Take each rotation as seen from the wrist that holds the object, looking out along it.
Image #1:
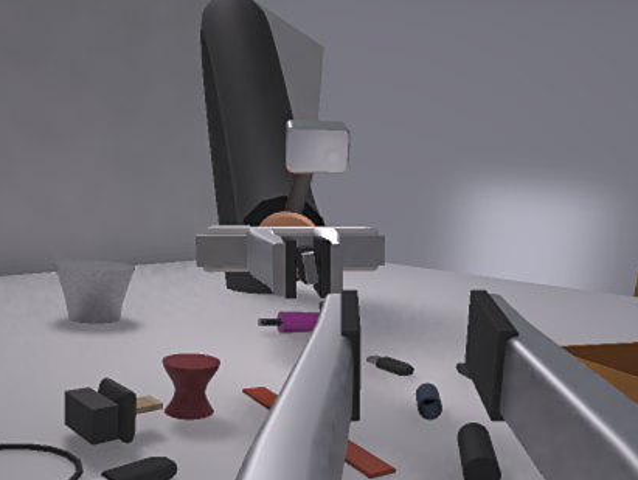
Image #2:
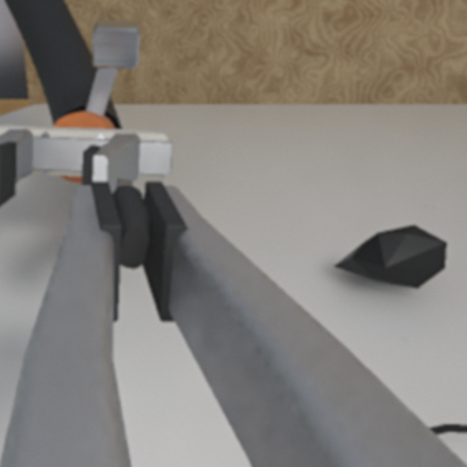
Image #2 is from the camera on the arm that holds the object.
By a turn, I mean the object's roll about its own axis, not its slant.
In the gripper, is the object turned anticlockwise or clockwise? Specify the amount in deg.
Clockwise, 10°
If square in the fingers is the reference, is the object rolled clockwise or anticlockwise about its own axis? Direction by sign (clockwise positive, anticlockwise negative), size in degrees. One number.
10
